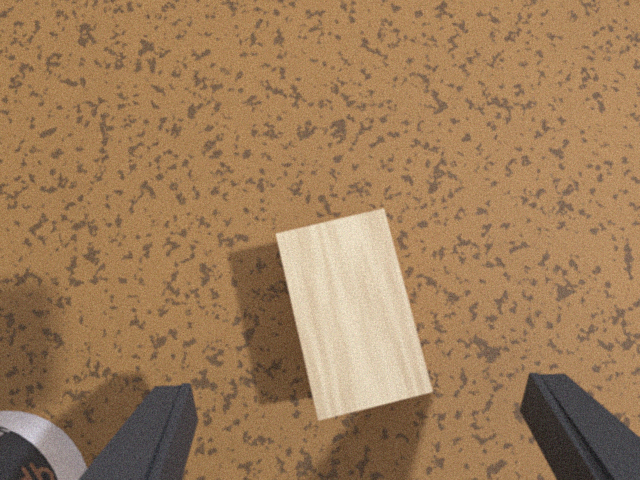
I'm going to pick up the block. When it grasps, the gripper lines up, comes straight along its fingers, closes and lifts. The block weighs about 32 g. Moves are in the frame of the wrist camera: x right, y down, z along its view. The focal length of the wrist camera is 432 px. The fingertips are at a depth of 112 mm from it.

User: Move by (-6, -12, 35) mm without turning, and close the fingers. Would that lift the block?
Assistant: Yes.

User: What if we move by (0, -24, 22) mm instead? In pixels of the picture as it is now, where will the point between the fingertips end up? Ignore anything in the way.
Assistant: (353, 291)

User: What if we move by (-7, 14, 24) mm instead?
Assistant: (331, 413)

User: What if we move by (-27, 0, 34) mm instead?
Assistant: (268, 360)

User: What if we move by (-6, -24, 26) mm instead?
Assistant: (332, 293)

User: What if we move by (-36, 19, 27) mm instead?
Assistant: (238, 425)

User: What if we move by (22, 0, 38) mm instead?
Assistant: (411, 356)
